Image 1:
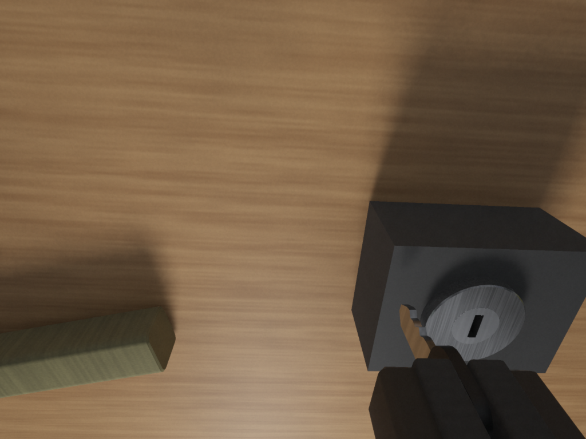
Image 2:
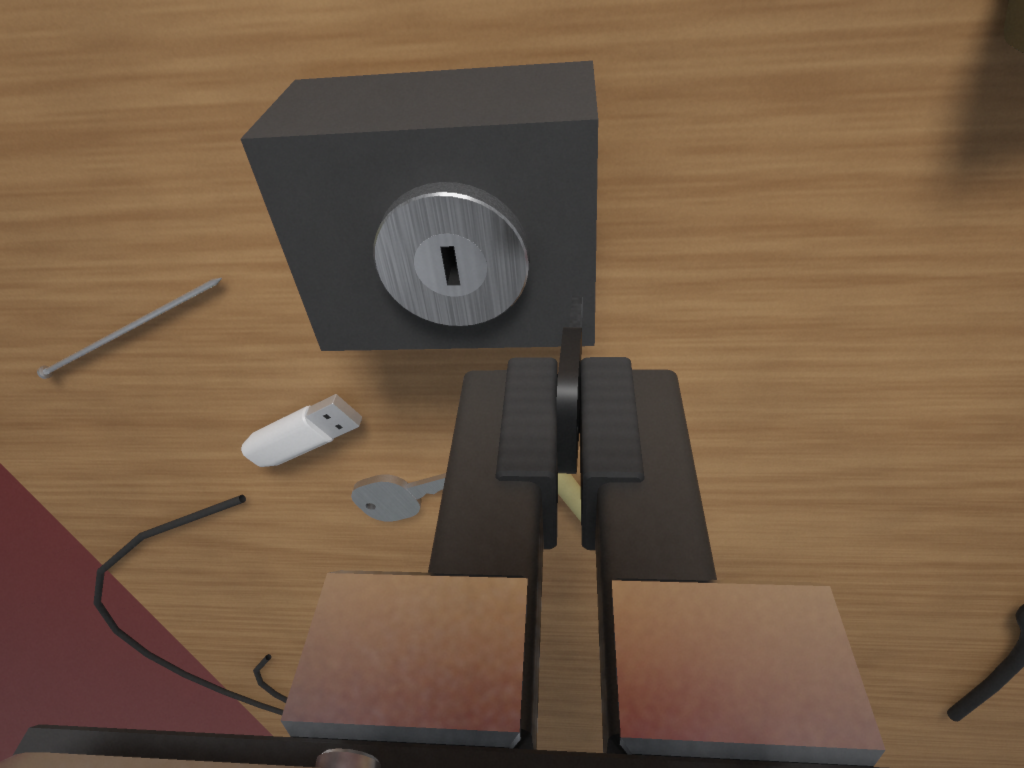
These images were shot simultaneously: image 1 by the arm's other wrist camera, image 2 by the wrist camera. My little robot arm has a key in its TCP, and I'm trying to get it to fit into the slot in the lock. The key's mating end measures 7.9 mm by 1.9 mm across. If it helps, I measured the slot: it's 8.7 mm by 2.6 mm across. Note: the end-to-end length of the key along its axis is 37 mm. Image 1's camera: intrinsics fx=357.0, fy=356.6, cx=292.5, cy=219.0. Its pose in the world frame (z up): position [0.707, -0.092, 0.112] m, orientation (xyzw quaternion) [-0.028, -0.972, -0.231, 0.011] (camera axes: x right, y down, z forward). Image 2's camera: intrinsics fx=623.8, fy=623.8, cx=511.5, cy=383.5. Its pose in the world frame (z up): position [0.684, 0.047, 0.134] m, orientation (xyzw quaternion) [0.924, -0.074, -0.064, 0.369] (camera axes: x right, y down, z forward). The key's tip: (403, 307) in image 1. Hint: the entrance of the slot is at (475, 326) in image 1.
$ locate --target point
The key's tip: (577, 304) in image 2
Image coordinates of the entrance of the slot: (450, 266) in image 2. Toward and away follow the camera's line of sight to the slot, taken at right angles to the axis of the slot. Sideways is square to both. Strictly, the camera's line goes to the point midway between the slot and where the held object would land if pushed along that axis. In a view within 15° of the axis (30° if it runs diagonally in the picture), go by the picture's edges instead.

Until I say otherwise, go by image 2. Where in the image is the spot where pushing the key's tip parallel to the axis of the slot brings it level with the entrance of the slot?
(577, 298)

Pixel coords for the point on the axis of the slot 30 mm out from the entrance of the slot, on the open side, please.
(424, 374)

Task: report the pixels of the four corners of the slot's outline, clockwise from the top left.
(440, 246), (454, 245), (460, 285), (447, 285)

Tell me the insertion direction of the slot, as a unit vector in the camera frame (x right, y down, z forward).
[0.06, -0.69, 0.72]

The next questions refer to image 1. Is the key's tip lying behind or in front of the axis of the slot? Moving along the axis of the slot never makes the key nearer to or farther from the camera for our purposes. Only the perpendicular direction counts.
in front

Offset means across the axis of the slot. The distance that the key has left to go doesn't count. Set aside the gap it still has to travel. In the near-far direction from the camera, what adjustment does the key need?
Move it farther from the camera.

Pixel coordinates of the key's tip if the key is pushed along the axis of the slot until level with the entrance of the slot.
(401, 302)

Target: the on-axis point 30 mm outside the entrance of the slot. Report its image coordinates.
(542, 424)

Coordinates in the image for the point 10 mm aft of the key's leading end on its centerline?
(417, 336)

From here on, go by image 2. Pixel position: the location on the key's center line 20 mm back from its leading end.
(572, 369)

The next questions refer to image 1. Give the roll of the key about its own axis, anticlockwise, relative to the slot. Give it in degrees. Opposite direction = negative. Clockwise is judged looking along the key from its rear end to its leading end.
-1

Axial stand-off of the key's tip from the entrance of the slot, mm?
2 mm

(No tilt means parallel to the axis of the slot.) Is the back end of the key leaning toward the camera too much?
No

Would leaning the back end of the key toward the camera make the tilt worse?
No

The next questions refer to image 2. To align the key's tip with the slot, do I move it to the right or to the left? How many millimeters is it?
left, 25 mm

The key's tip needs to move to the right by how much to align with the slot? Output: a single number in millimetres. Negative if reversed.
-25

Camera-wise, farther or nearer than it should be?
Farther

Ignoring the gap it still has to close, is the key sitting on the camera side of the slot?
No
